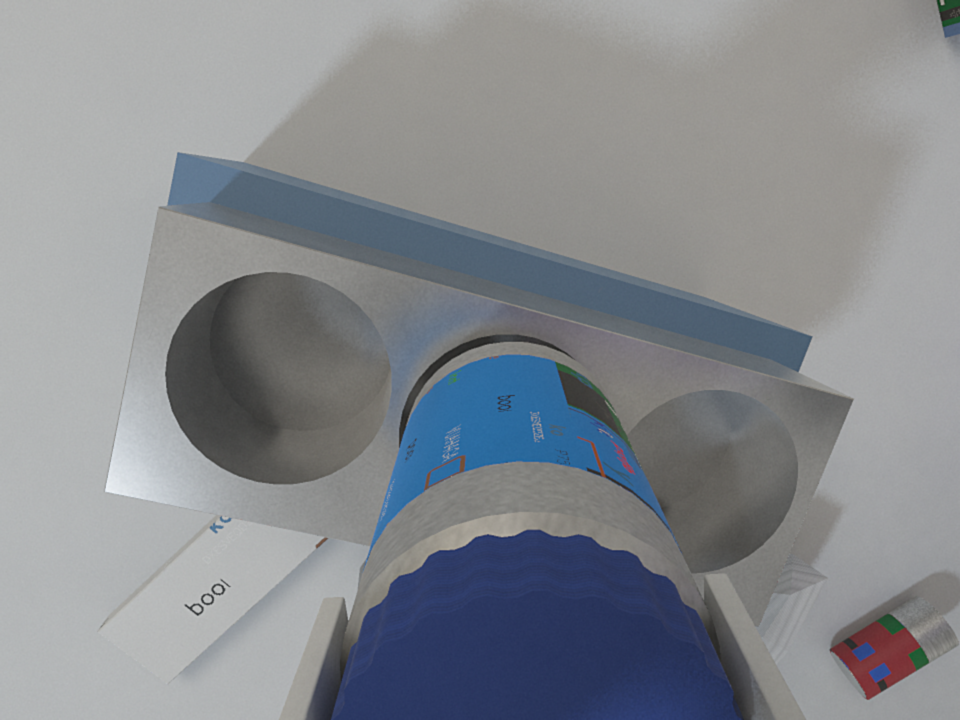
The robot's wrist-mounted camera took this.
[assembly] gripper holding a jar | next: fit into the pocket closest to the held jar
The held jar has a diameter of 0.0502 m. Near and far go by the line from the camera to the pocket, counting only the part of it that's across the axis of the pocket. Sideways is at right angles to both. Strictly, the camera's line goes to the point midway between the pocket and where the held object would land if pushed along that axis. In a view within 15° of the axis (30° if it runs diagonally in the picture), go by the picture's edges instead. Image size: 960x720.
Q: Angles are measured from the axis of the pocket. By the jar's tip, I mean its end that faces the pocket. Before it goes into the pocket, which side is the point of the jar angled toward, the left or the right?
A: It's angled toward the right.
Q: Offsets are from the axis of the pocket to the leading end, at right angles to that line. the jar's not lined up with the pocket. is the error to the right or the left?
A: to the right
